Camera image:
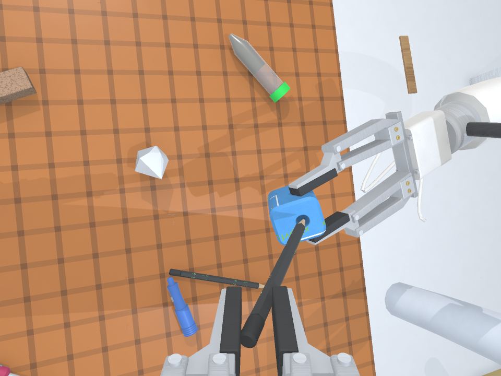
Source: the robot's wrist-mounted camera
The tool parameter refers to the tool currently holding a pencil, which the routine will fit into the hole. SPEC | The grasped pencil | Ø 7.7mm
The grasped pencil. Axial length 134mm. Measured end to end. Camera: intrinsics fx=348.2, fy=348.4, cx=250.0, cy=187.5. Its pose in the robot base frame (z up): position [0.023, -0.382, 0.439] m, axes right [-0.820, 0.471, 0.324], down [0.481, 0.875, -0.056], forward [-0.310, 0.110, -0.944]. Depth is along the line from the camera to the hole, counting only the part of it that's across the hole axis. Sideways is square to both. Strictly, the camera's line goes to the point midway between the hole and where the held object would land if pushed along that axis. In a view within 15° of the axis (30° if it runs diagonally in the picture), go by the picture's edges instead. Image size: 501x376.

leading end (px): (304, 218)
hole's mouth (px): (302, 221)
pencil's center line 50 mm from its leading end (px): (290, 248)
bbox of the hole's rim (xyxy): [295, 215, 309, 227]
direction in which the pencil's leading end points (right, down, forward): [0.31, -0.28, 0.91]
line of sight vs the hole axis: 25°
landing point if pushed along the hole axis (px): (302, 214)
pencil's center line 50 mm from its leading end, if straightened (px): (316, 250)
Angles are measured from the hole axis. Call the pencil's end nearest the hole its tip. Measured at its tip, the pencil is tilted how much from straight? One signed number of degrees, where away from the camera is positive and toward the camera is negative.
+7°
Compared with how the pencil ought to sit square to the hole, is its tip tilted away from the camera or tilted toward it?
Away from the camera
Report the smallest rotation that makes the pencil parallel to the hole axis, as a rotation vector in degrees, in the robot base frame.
[-7, -15, 6]
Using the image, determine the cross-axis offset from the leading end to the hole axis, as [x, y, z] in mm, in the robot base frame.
[2.1, 5.5, -2.1]
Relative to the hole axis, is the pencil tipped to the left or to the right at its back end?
left
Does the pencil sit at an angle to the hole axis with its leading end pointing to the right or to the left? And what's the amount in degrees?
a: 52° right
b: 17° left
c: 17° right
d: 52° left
c
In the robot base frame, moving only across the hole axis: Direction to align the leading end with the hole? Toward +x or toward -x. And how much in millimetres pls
+x, 2.1 mm
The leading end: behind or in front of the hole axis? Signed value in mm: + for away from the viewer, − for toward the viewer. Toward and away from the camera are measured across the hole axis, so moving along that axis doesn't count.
-5.9
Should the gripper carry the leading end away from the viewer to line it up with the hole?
yes
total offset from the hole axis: 6.3 mm
